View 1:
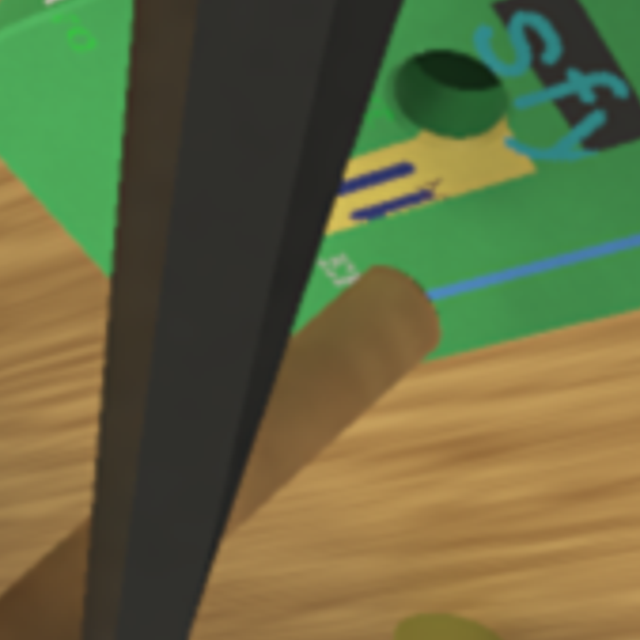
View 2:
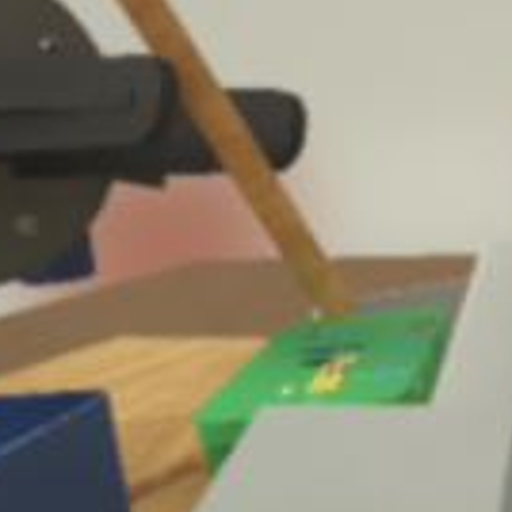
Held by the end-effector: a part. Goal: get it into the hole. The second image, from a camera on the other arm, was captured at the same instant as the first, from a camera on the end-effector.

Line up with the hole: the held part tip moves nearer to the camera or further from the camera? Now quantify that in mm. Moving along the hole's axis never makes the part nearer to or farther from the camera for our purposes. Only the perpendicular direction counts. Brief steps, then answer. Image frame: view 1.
View 1: leading end at (406, 305), hole at (448, 101)
View 2: leading end at (340, 313), hole at (319, 361)
Let g be the gap along the axis, d the offset away from view 1's camera, and s the offset to the right in view 1
s ≈ 1.2 mm
In view 1 it looks 11.9 mm out along the axis: 0.72 g + 0.69 d = 11.9
In view 2 it looks 8.0 mm out along the axis: 0.97 g - 0.19 d + 0.12 s = 8.0
Solving: g = 9.5 mm, d = 7.3 mm
So: Nearer, 7.3 mm
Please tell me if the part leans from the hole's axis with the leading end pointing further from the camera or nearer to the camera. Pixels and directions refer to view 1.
Nearer
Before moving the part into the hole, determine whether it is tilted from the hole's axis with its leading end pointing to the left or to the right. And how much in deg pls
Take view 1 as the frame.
Right, 28°
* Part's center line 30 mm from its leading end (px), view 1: (66, 610)
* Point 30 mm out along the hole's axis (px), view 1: (324, 503)
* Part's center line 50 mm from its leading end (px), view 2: (191, 79)
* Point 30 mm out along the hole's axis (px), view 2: (295, 202)
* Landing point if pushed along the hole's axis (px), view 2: (347, 363)
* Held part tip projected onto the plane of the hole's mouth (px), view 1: (441, 188)
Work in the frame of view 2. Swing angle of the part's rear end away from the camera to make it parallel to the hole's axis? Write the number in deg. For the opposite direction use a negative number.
20
